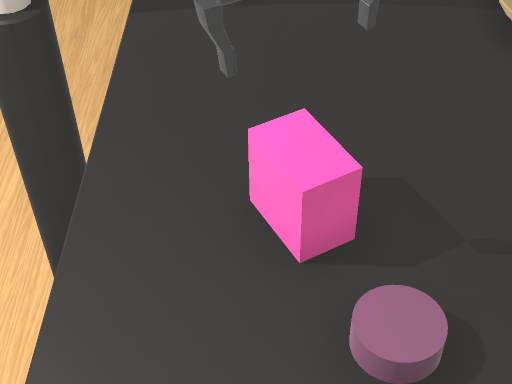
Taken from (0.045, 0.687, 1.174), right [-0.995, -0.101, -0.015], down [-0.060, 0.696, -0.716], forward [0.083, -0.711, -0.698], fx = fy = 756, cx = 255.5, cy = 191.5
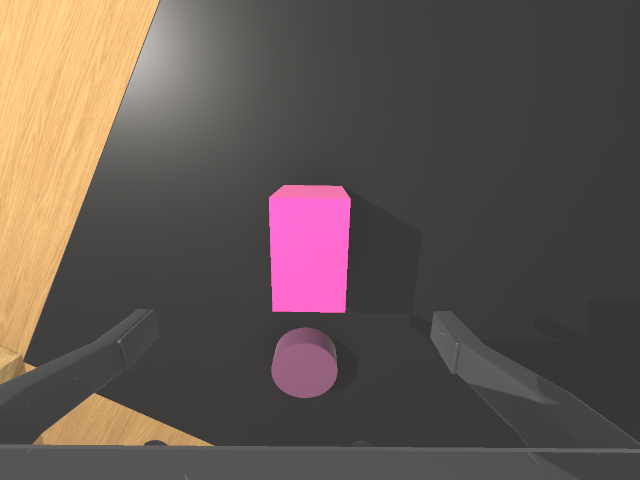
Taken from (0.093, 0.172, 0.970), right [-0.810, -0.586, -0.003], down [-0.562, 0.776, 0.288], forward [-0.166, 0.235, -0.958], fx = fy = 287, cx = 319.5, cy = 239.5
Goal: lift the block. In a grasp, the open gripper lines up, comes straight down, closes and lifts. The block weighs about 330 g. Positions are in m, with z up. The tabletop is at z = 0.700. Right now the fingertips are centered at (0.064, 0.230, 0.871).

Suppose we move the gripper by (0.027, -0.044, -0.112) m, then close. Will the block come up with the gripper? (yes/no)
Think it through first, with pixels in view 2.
Open fingertips: (236, 171) and (387, 172)
Their height above the table: 0.060 m
Way in: clear.
Between the pads: nothing. They close 0.009 m to the side of it.
Answer: no
